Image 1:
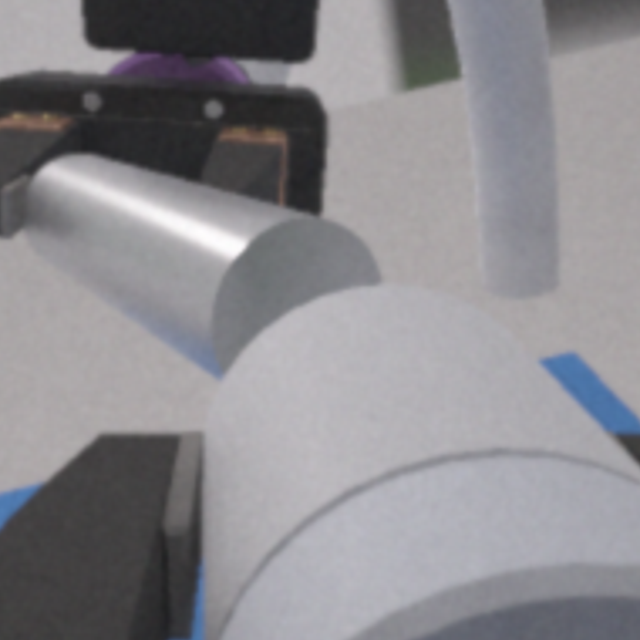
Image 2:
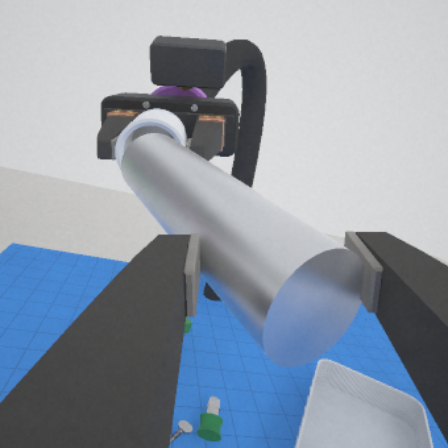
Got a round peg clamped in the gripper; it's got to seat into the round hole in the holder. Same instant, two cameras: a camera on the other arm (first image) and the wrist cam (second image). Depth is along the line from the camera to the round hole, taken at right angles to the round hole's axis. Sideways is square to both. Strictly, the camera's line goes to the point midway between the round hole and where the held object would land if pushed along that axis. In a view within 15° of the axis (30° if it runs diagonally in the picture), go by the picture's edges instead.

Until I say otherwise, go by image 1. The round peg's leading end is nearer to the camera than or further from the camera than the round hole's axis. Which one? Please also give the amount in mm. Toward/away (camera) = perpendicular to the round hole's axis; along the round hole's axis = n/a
Nearer, 4 mm

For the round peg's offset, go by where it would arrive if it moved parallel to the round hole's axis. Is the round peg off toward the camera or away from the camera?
toward the camera

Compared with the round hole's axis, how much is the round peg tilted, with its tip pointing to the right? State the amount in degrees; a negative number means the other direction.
23

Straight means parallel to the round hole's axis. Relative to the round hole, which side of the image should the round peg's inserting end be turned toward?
Left

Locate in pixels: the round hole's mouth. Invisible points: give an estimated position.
(379, 454)

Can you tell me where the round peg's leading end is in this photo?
(301, 316)

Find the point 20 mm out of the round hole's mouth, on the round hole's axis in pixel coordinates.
(347, 377)

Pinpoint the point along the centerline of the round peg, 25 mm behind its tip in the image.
(221, 278)

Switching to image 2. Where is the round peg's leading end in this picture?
(153, 164)

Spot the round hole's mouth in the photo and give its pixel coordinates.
(151, 153)

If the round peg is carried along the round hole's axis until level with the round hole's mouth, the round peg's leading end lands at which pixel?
(159, 147)

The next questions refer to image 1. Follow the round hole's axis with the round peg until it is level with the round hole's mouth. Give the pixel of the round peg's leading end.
(339, 426)

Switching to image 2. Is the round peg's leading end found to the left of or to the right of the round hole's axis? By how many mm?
Right, 4 mm

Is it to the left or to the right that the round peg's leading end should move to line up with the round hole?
Left
